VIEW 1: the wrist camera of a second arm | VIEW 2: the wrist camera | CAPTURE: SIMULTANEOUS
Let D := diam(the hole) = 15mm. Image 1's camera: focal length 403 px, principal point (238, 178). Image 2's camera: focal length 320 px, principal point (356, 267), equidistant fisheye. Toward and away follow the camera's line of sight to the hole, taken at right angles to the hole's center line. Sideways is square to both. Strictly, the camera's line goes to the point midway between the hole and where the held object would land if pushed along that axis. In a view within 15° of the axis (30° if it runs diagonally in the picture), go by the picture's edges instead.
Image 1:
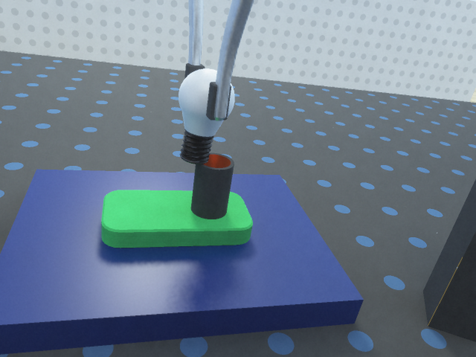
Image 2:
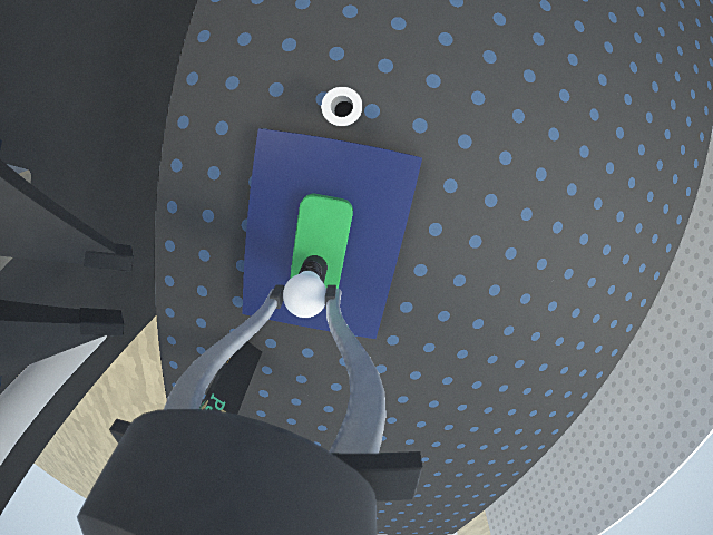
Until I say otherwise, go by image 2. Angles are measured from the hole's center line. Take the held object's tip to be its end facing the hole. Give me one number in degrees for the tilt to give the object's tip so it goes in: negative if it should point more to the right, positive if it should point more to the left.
-2°
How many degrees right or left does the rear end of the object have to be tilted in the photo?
2° left.
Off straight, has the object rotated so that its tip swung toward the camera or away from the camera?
Toward the camera
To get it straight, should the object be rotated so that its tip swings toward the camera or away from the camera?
Away from the camera
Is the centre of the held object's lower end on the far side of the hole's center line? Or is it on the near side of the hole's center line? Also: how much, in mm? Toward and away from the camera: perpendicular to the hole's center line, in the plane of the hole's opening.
Near side, 10.2 mm
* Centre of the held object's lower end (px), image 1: (193, 158)
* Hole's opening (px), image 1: (215, 160)
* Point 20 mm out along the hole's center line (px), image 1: (220, 121)
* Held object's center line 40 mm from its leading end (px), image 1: (211, 74)
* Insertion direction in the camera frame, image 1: [-0.15, 0.88, 0.45]
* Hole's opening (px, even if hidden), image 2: (309, 283)
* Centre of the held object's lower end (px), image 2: (311, 269)
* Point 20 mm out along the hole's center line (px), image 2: (304, 297)
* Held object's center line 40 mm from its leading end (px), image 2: (302, 306)
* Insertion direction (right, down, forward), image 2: [0.01, -0.39, 0.92]
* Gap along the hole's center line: 0.8 mm
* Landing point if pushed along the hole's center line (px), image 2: (311, 268)
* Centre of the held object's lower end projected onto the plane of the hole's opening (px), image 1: (193, 160)
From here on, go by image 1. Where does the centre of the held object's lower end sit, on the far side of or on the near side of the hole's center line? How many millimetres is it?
Near side, 2.0 mm
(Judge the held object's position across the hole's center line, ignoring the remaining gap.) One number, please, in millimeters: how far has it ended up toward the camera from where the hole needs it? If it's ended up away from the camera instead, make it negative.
+2.0 mm
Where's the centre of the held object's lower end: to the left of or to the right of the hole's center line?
Left
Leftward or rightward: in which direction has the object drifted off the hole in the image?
Leftward
